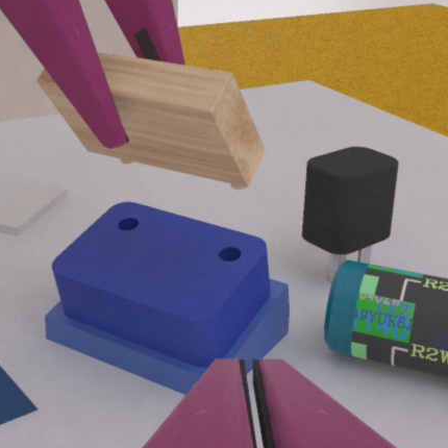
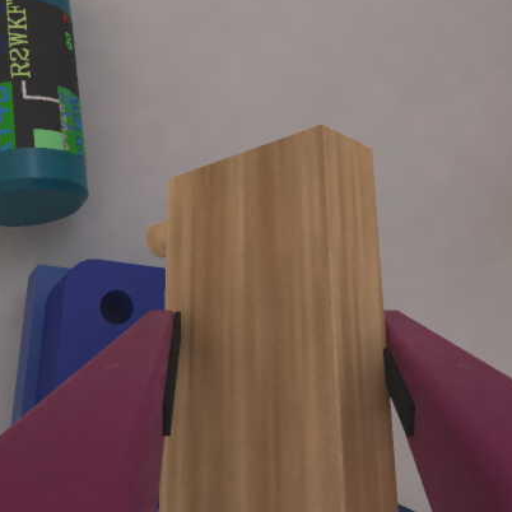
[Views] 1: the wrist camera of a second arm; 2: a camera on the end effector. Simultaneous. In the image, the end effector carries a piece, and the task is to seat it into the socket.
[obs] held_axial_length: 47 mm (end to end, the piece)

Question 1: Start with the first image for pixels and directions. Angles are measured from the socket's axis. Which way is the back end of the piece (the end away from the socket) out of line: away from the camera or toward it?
Toward it
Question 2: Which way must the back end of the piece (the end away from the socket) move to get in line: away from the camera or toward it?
Away from the camera
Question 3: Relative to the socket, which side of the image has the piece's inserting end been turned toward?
Right
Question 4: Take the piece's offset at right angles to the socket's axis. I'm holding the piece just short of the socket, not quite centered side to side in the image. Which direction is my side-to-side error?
Rightward.
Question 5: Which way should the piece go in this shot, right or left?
It should go left.
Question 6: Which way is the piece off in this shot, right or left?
It's off to the right.
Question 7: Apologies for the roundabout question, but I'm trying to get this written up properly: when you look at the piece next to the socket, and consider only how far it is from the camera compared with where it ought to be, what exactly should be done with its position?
Move it farther from the camera
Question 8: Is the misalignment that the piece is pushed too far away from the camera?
No
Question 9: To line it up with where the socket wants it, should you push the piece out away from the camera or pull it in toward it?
Push out
